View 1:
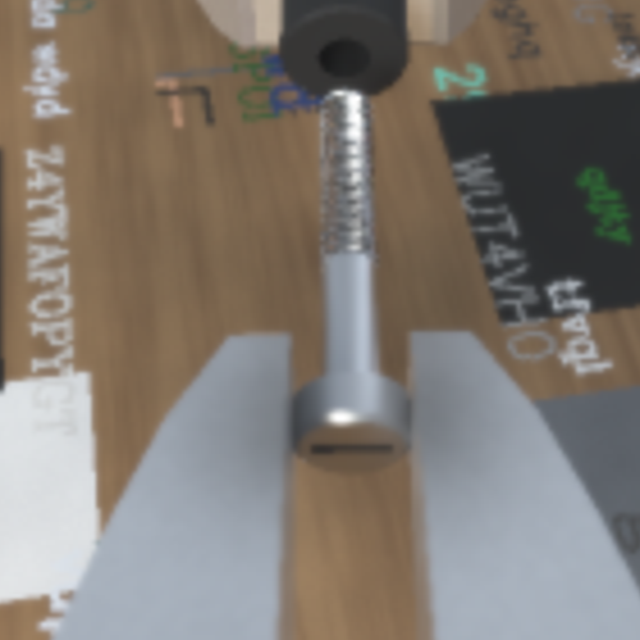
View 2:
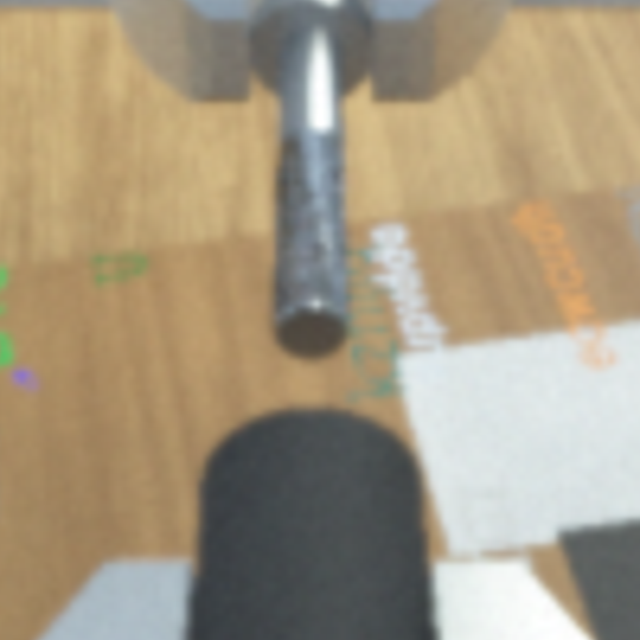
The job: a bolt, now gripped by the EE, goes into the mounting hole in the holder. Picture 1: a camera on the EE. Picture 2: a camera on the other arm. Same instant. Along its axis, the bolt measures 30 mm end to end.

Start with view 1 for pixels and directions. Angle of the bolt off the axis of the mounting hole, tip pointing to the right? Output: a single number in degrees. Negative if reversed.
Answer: 0.0
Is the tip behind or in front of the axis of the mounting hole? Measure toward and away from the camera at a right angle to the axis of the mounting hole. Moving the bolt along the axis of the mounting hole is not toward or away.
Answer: in front
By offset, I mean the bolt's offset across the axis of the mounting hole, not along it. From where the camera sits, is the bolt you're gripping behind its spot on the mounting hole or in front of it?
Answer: In front
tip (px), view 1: [346, 106]
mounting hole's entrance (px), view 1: [344, 58]
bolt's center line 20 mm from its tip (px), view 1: [349, 316]
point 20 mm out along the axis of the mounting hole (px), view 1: [347, 245]
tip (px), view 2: [310, 333]
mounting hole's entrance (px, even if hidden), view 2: [311, 483]
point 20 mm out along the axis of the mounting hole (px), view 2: [311, 235]
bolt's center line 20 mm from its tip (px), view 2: [311, 116]
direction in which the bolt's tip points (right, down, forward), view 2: [0.00, 0.70, -0.72]
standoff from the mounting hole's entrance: 8.2 mm
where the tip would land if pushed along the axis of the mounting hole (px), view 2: [310, 444]
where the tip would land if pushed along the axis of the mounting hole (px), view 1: [344, 34]
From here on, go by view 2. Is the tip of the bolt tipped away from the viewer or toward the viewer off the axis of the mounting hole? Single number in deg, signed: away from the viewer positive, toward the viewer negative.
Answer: 0.0
